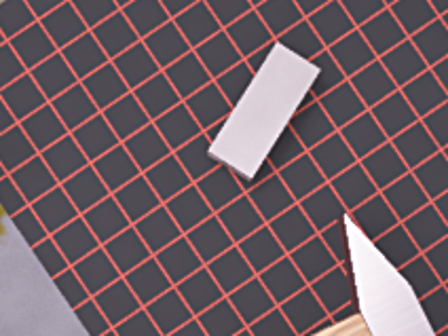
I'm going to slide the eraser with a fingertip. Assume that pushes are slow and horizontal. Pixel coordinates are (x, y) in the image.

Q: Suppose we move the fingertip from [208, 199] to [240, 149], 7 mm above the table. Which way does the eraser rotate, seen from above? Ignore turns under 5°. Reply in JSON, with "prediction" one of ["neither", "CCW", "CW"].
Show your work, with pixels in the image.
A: In the image, it goes mostly up.
The center of mass is at [263, 112].
The push's line passes through the center of mass.
Pushing up, through the center of mass, slides it with almost no turn.
Answer: {"prediction": "neither"}
